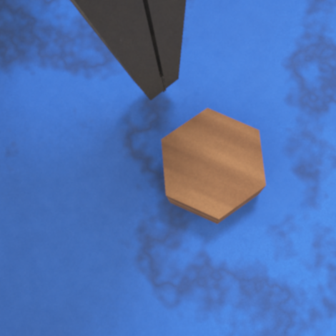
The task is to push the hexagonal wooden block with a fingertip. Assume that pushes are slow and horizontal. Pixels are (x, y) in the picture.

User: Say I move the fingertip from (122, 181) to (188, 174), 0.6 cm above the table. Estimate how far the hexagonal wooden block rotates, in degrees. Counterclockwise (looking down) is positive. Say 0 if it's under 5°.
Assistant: 0
